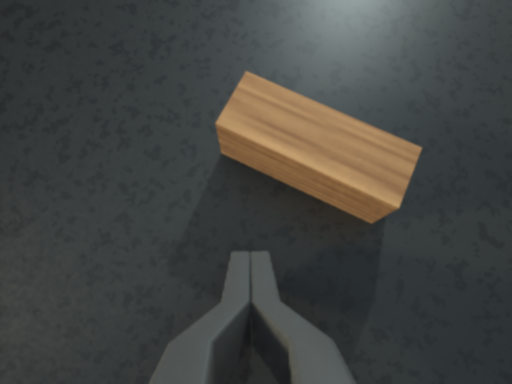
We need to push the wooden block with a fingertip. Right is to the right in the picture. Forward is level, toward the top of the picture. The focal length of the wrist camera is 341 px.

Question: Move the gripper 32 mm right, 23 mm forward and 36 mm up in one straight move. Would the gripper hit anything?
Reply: No

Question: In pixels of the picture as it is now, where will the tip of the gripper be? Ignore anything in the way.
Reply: [357, 189]

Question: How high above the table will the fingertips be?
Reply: 50 mm
